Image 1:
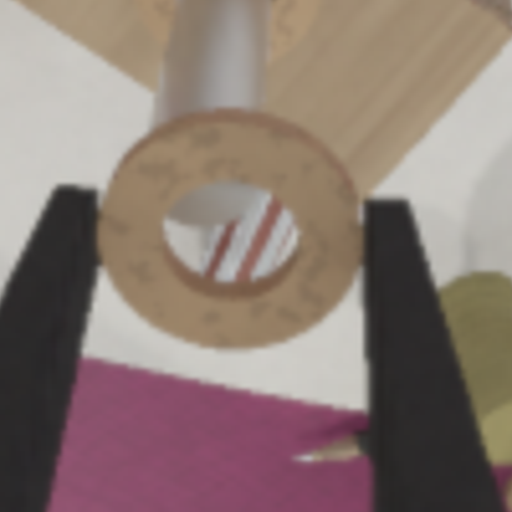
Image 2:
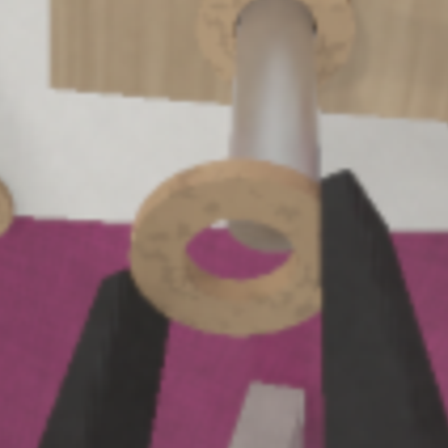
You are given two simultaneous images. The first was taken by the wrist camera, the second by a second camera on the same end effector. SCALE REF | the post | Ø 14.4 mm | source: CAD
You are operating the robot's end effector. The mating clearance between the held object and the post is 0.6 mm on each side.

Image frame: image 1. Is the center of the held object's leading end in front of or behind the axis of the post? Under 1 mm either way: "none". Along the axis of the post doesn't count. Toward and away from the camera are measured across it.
behind
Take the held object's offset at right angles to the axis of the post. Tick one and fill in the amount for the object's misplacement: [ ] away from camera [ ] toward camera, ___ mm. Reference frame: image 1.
Away from camera, 1.8 mm
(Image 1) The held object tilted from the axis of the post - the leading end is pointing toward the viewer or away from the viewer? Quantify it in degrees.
away, 4°
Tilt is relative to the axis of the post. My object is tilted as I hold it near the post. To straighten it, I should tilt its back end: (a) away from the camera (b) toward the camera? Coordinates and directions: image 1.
a
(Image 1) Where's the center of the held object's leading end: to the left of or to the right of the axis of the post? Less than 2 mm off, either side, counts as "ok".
right
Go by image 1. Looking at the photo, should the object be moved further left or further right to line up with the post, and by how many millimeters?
Further left, 4.3 mm
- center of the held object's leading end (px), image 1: [231, 224]
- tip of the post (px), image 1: [199, 178]
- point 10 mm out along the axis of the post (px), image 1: [192, 225]
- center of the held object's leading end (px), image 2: [239, 240]
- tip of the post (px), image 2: [273, 213]
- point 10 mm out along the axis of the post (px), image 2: [273, 258]
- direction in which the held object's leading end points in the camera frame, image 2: [-0.05, -0.48, 0.87]
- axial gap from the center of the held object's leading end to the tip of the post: 6.1 mm
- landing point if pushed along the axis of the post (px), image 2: [240, 214]
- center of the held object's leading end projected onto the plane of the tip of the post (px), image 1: [234, 195]
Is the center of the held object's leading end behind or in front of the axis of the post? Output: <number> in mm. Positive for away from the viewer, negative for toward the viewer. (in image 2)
+0.3
